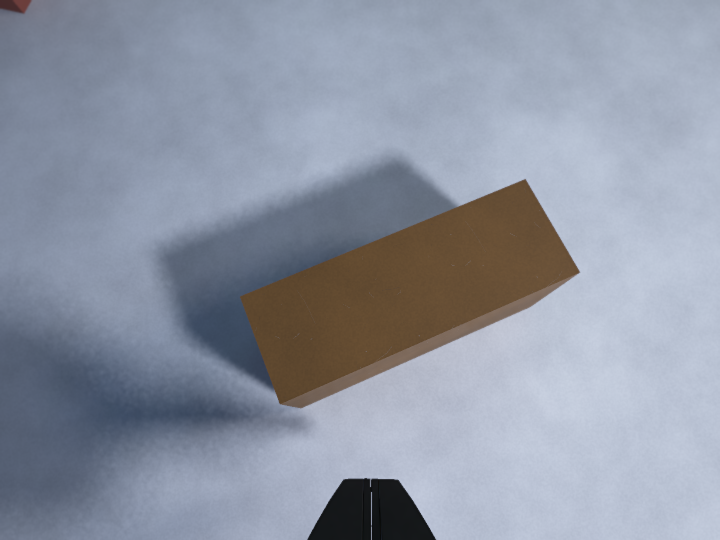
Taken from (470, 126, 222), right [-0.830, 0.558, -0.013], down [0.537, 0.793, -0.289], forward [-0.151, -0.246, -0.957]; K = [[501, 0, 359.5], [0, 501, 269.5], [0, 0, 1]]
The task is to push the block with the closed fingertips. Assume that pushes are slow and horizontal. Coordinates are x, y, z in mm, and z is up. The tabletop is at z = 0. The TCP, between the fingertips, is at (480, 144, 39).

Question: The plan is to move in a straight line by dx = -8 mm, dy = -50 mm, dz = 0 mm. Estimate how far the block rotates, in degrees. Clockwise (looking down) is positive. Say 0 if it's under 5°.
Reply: 15
